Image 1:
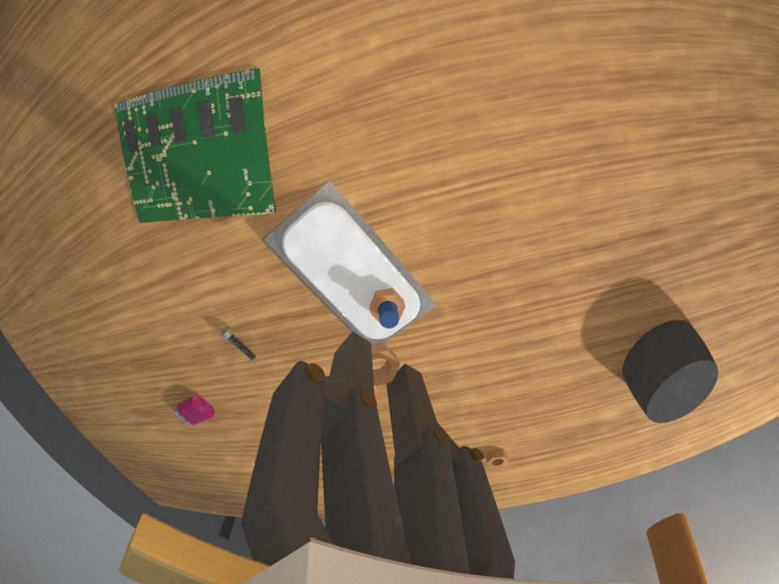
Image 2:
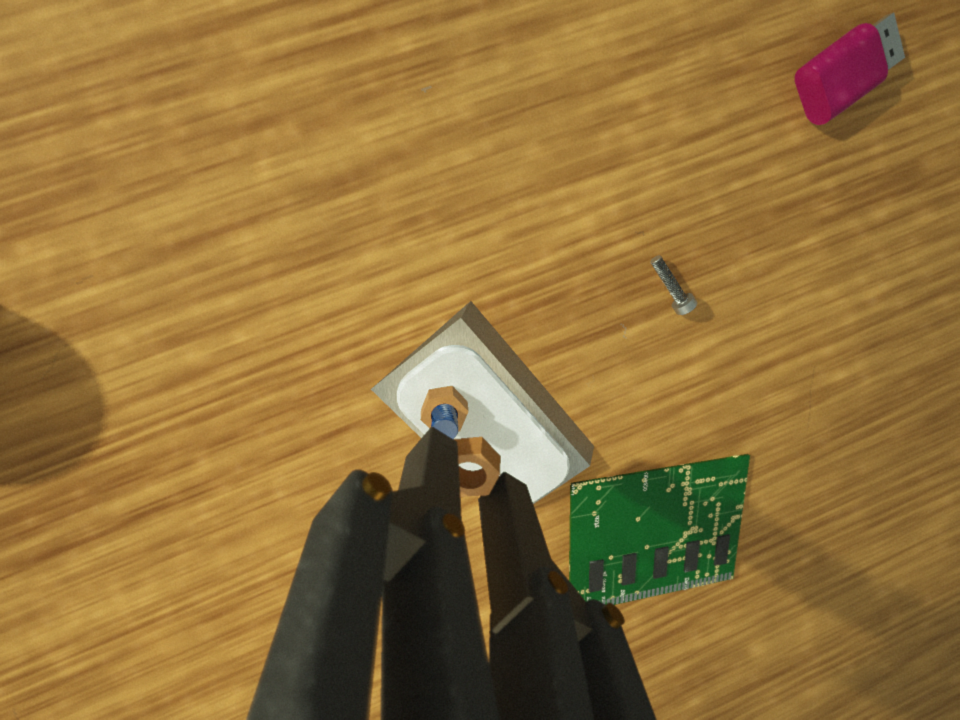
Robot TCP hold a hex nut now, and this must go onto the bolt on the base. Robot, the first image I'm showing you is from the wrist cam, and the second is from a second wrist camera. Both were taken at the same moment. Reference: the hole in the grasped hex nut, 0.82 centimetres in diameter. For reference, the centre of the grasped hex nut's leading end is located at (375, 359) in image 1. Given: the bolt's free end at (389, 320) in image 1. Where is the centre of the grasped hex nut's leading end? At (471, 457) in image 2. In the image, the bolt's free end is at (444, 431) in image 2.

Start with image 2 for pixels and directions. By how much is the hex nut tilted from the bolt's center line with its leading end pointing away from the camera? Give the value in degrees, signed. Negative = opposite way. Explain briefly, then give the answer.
If it were straight, the hex nut would be seen about 35° from end-on
It's seen about 40° from end-on
Its back end leans 40 - 35 = 5° farther from the camera, so its leading end points closer to the camera
Answer: -5

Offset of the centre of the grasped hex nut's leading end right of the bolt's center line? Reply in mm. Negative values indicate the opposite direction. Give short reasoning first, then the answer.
Leading end at (471, 457), bolt at (444, 431)
Gap along the axis ≈ 19.8 mm
Pushed straight on, it lands at (467, 417)
Its miss has a component of 23.4 px right
Scale that way ≈ 3.52 px/mm
Offset = 23.4 / 3.52 = 6.6 mm
Answer: 6.6

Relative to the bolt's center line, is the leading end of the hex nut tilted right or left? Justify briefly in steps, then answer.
Leading end at (471, 457)
10 mm back along its center line: (468, 485)
If it were straight, that would be at (474, 482)
The difference has a component of 6.0 px left
At about 4.33 px/mm, that's 6.0 / 4.33 = 1.4 mm
Its back end leans asin(1.4 / 10) = 8° that way, so its leading end points right
Answer: right

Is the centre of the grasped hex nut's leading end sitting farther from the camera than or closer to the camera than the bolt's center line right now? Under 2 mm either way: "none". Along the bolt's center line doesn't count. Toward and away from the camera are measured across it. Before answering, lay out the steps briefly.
Image 2: leading end at (471, 457), bolt at (444, 431)
Image 1: leading end at (375, 359), bolt at (389, 320)
Let g be the gap along the axis, d the offset away from image 2's camera, and s the offset to the right in image 2
s ≈ 6.6 mm
In image 2 it looks 6.8 mm out along the axis: 0.52 g + 0.85 d - 0.04 s = 6.8
In image 1 it looks 12.6 mm out along the axis: 0.5 g - 0.86 d - 0.09 s = 12.6
Solving: g = 19.8 mm, d = -3.8 mm
Answer: closer
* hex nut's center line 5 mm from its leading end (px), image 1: (377, 366)
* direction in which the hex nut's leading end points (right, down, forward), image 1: [-0.21, -0.33, 0.92]
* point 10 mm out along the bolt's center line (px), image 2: (445, 450)
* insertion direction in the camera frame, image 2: [-0.08, -0.42, 0.90]
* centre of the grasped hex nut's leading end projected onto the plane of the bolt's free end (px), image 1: (372, 330)

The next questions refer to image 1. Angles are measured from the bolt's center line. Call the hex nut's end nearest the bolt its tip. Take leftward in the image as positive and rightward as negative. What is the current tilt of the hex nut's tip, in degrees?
8°

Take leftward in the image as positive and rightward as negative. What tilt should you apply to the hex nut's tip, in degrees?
-8°
